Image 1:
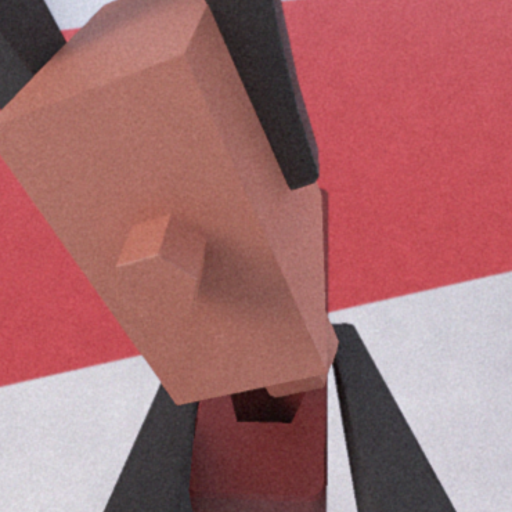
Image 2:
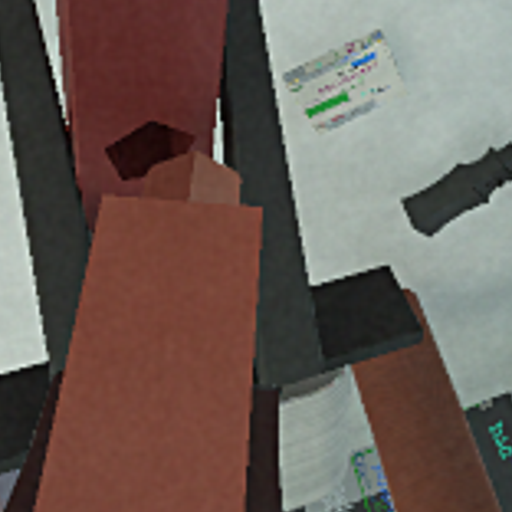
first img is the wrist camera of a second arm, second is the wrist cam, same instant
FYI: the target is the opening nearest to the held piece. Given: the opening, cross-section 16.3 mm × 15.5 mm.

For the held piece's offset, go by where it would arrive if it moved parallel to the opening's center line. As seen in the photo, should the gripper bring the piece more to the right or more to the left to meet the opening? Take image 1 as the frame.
It should bring it more to the left.
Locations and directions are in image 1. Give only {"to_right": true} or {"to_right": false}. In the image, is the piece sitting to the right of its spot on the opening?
{"to_right": true}
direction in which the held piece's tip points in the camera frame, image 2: [0.00, -0.70, 0.71]
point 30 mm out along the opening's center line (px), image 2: (183, 300)
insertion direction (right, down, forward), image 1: [0.04, 0.77, 0.63]
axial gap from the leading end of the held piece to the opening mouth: 7.2 mm
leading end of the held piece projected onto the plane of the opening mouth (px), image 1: (300, 393)
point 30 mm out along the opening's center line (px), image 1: (257, 267)
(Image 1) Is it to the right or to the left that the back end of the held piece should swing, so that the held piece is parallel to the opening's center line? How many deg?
right, 17.6°
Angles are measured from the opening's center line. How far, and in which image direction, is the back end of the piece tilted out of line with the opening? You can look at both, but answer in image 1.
17.6° to the left
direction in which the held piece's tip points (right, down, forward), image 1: [0.34, 0.72, 0.61]
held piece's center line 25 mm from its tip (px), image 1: (250, 264)
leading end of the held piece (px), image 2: (194, 176)
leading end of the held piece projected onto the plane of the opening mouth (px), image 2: (186, 145)
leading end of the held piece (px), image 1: (299, 367)
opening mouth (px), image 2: (150, 152)
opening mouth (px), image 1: (267, 394)
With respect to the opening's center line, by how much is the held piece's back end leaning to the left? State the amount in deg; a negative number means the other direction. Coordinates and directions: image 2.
17.5
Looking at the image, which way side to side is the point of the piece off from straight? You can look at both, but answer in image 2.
Right
